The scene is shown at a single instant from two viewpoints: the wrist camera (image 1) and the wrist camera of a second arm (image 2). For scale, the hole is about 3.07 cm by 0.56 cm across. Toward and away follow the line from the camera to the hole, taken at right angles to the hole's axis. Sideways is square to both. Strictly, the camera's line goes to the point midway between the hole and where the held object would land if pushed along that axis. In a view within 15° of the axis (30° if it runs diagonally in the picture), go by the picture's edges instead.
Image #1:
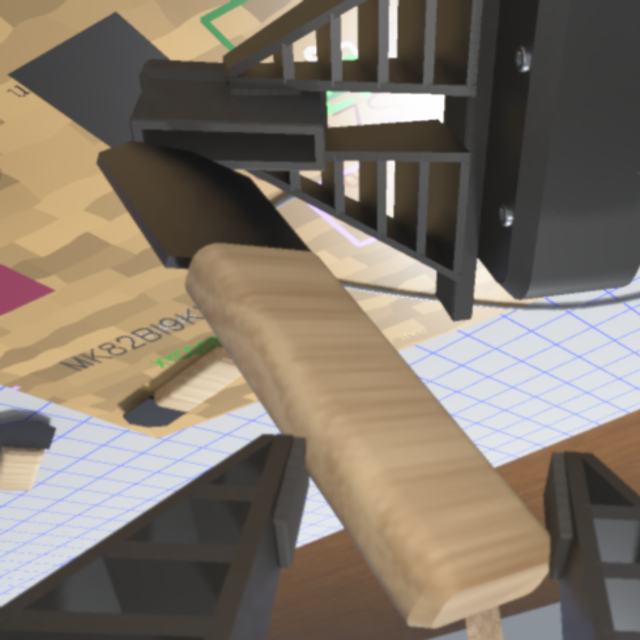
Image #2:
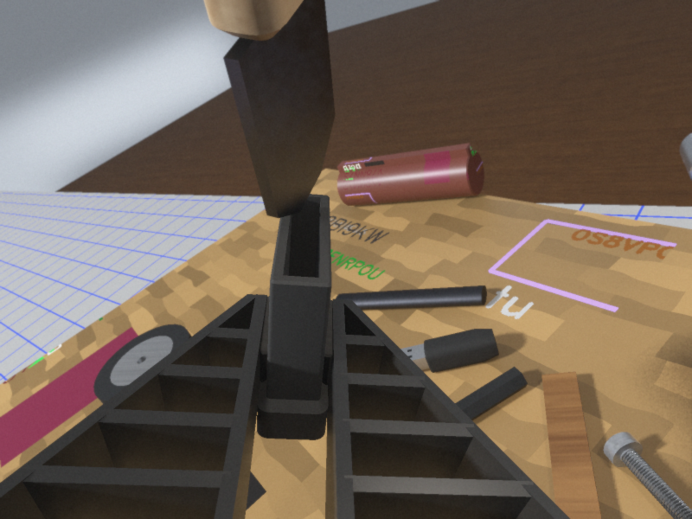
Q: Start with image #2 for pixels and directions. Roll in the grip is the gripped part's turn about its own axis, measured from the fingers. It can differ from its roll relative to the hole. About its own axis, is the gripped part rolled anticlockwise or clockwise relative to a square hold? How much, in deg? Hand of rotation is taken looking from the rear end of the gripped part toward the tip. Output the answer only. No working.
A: Clockwise, 26°
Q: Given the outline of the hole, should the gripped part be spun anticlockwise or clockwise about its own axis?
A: Anticlockwise
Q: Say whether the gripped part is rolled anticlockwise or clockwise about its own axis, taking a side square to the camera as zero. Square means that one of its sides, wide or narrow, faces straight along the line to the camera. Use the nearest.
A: Clockwise
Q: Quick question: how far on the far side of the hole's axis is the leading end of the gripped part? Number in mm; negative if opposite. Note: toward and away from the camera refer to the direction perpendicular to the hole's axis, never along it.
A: 12
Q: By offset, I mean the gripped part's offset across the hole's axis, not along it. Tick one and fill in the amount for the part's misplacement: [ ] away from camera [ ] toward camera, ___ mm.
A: Away from camera, 12 mm
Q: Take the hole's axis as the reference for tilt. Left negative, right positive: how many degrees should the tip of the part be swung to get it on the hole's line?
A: -9°
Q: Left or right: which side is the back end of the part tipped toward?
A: Left
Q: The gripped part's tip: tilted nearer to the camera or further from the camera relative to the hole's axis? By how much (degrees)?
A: Further, 25°
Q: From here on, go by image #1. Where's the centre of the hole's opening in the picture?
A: (231, 146)
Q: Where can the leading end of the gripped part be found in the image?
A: (161, 148)
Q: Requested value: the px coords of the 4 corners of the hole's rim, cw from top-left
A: (141, 128), (314, 134), (315, 162), (146, 158)
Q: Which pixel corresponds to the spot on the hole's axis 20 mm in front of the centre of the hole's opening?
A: (225, 190)
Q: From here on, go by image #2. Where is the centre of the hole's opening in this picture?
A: (304, 230)
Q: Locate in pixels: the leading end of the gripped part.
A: (308, 191)
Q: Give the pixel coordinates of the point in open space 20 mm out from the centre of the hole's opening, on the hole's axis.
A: (311, 119)
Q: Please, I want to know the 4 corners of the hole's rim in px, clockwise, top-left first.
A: (292, 195), (320, 197), (319, 277), (282, 275)
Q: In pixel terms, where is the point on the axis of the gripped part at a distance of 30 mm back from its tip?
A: (285, 54)
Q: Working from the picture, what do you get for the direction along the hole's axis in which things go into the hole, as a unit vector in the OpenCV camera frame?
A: [-0.10, 0.86, 0.50]
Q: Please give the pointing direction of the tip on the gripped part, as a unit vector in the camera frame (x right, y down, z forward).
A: [0.05, 0.57, 0.82]
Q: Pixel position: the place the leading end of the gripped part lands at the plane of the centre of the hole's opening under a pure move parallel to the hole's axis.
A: (307, 203)
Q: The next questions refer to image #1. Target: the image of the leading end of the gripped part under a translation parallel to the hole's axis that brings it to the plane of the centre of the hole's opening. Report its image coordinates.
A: (163, 143)
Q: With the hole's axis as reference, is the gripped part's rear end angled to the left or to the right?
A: Right
